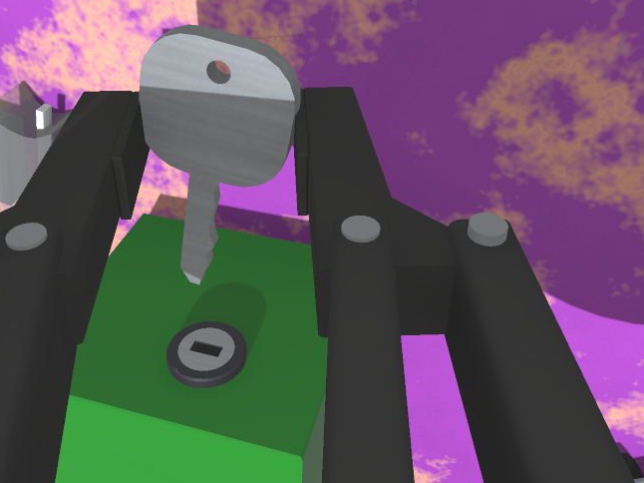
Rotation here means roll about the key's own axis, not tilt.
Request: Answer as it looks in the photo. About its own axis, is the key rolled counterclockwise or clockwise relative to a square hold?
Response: clockwise
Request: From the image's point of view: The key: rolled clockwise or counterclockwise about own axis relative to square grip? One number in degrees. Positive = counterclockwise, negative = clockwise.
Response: -16
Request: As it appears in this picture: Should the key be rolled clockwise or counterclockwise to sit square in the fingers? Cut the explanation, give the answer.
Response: counterclockwise
